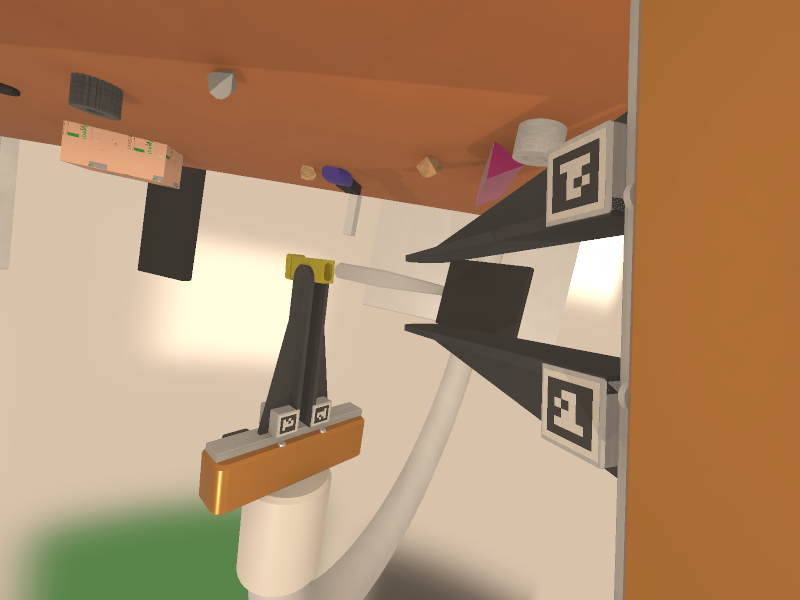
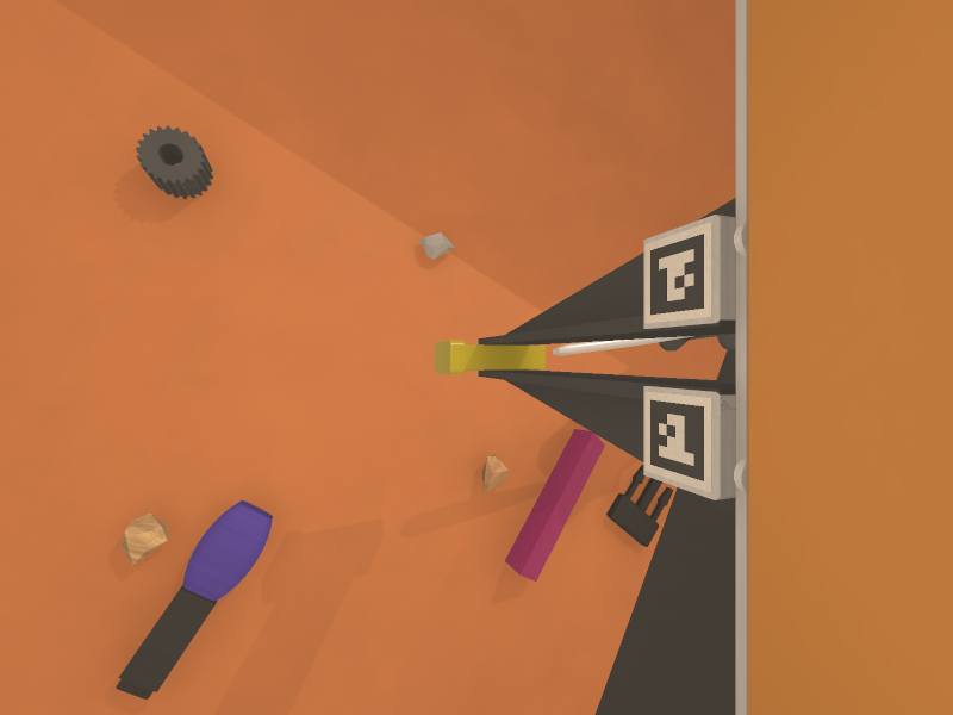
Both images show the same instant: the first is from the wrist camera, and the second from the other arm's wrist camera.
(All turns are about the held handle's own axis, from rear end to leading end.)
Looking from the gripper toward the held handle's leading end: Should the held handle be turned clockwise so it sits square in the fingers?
No
